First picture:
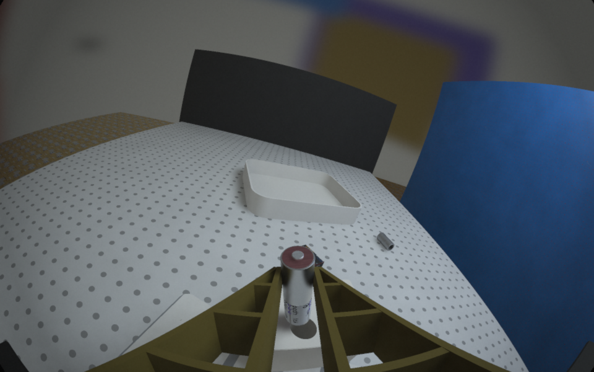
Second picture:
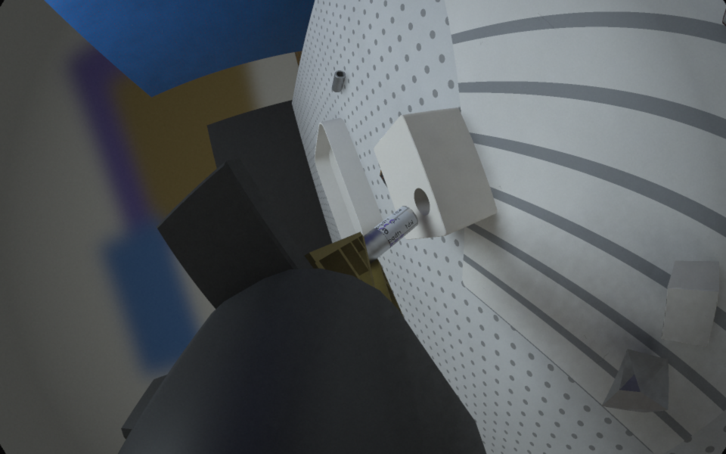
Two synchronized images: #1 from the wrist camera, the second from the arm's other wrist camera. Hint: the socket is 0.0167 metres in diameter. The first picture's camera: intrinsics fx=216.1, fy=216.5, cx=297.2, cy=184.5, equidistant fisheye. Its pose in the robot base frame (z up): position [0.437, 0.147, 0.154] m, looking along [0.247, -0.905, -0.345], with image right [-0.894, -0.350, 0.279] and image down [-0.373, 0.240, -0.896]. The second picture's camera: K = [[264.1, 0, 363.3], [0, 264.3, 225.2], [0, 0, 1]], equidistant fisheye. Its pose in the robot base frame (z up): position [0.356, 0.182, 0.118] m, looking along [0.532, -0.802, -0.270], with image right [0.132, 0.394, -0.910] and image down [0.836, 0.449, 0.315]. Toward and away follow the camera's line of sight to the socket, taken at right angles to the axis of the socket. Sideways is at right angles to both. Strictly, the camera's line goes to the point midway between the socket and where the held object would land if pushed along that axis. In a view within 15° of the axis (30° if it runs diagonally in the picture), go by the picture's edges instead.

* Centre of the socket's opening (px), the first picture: (303, 327)
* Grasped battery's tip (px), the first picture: (297, 315)
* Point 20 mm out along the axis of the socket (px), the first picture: (314, 309)
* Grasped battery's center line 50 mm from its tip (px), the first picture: (297, 256)
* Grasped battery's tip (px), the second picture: (409, 215)
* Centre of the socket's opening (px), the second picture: (421, 201)
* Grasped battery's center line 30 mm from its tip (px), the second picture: (371, 246)
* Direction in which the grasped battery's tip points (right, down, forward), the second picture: [0.76, -0.57, 0.30]
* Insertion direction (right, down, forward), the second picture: [0.91, -0.32, 0.27]
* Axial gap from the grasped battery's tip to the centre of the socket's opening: 8.3 mm
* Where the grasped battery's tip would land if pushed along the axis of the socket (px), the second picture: (421, 211)
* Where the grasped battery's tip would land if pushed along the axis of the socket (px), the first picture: (293, 322)
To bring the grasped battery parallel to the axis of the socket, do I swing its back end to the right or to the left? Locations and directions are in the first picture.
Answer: Right
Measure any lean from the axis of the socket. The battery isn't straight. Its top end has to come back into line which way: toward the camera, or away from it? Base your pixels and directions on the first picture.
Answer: away
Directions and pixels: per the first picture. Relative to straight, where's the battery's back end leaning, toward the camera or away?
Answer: It's leaning toward the camera.
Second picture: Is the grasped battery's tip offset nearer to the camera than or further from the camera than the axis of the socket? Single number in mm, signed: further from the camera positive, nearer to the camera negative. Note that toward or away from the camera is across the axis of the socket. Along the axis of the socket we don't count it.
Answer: 3.9
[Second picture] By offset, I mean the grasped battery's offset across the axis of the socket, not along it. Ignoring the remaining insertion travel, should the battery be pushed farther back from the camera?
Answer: No.
